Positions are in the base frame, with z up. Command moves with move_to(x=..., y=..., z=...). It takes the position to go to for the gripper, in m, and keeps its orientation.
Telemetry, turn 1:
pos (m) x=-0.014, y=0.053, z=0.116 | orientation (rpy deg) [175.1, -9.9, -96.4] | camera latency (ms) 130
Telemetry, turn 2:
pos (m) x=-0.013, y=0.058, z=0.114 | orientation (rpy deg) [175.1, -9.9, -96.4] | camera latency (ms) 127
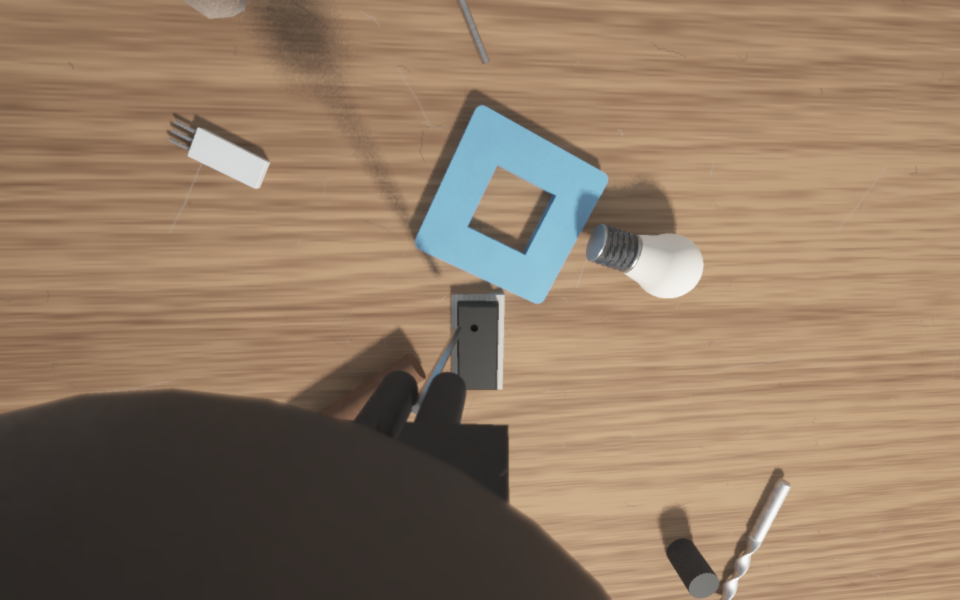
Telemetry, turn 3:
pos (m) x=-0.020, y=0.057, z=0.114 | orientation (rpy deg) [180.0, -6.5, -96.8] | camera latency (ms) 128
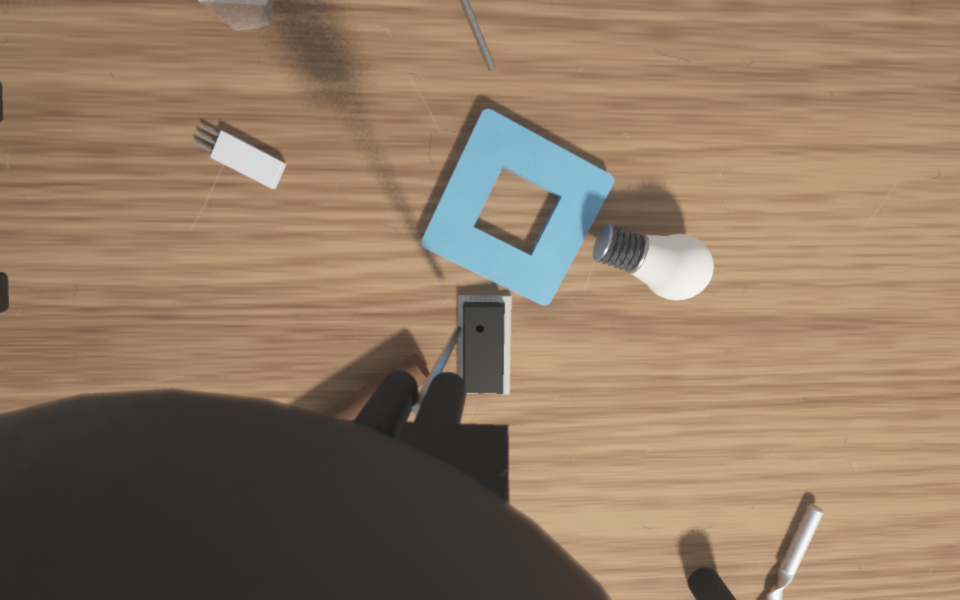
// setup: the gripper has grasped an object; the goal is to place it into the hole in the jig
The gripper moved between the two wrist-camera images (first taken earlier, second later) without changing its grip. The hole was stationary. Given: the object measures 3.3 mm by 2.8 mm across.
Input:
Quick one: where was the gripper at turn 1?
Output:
x=-0.014, y=0.053, z=0.116

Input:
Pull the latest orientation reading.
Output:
[180.0, -6.5, -96.8]
